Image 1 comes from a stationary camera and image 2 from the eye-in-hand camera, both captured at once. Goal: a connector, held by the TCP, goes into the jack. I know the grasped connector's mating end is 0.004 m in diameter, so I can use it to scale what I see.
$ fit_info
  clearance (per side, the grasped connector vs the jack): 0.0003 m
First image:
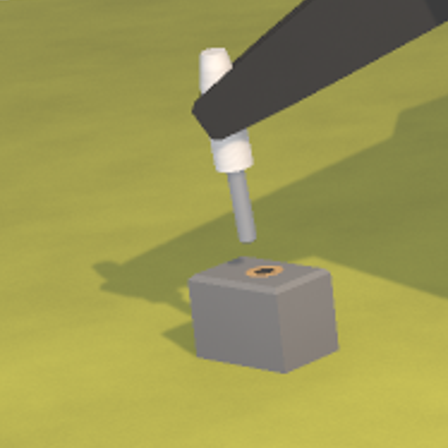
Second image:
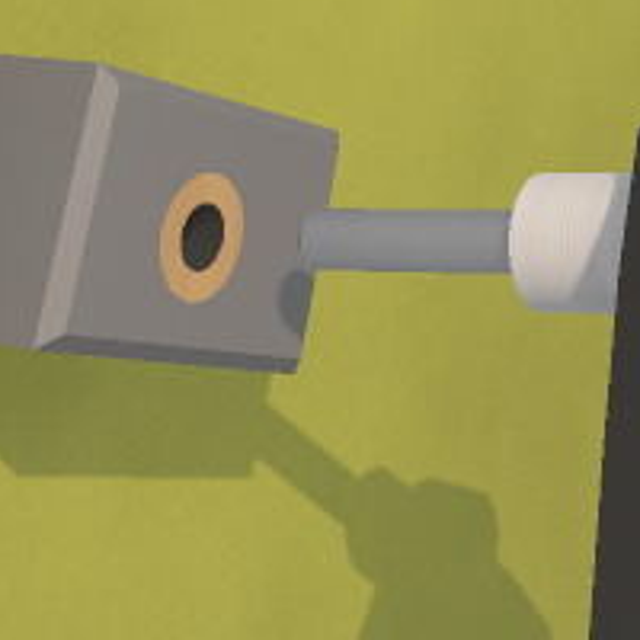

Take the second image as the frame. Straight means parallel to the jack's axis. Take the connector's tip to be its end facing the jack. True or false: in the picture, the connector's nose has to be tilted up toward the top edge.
True
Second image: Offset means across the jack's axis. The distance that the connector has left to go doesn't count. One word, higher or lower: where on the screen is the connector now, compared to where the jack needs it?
higher
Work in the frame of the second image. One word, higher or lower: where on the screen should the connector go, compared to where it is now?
lower
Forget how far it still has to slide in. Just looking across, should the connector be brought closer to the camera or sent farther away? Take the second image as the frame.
closer
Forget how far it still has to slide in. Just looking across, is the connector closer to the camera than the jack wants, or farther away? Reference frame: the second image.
farther away
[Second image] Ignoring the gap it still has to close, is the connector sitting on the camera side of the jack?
No
